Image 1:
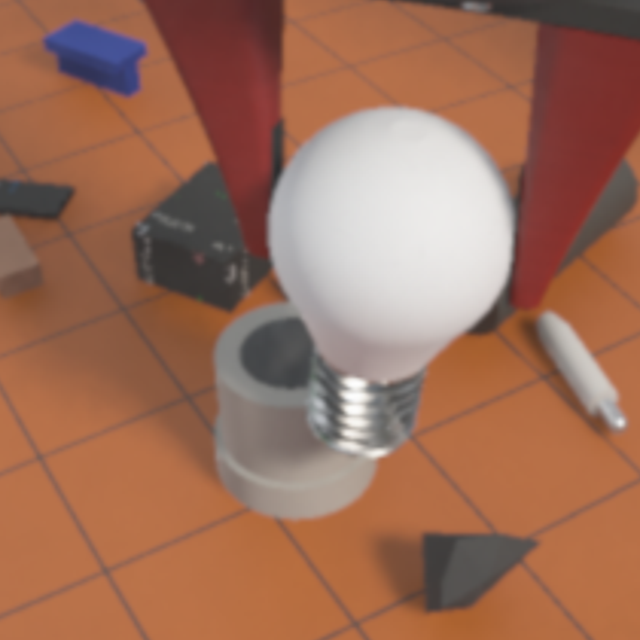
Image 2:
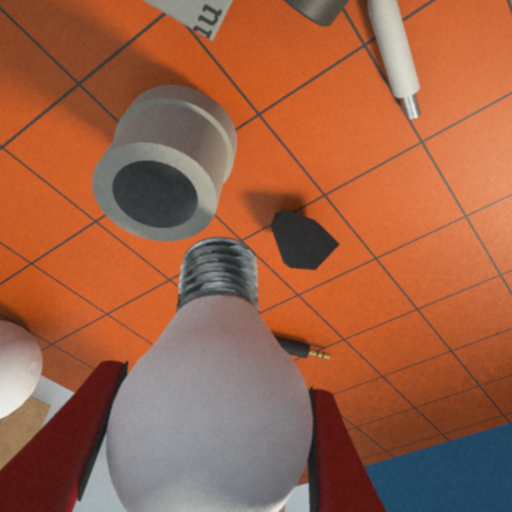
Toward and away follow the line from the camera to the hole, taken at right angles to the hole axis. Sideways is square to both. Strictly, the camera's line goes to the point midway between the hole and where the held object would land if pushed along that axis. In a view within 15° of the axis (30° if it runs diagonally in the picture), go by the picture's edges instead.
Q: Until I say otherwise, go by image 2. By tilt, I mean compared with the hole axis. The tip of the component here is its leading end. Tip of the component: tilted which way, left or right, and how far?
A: 6.8° to the left

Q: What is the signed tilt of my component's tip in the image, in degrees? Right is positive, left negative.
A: -6.8°

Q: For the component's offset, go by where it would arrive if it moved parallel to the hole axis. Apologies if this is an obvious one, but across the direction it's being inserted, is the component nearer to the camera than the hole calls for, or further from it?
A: further

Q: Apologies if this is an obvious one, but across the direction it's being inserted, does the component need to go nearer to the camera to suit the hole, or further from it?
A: nearer

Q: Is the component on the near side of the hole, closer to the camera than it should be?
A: No

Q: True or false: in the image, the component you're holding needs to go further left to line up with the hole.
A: True

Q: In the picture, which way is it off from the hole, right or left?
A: right

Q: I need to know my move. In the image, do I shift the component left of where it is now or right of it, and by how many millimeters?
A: Left of it, 26.2 mm
